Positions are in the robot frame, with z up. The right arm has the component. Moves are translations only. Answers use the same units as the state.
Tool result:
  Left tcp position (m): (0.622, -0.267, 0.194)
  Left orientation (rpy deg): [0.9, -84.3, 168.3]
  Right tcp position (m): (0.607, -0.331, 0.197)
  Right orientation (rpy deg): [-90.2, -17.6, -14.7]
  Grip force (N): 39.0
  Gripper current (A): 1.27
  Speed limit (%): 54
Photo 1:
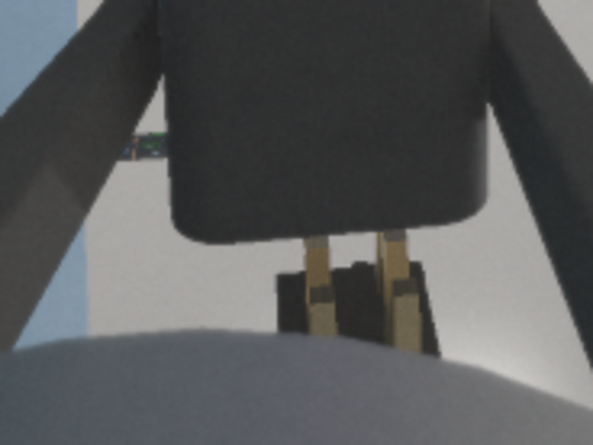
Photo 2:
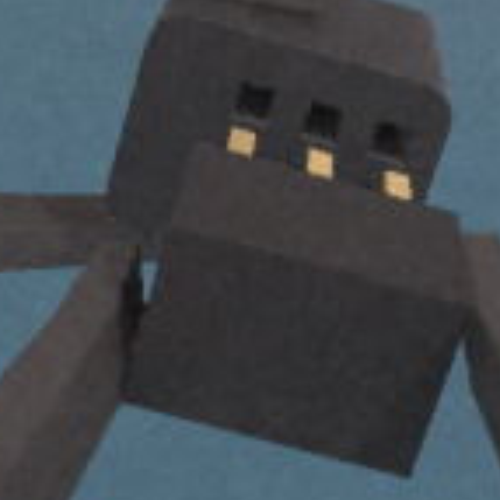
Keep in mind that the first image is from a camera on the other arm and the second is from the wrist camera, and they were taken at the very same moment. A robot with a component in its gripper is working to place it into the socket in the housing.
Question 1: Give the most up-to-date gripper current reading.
1.27 A
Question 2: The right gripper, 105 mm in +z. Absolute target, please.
(0.607, -0.331, 0.302)
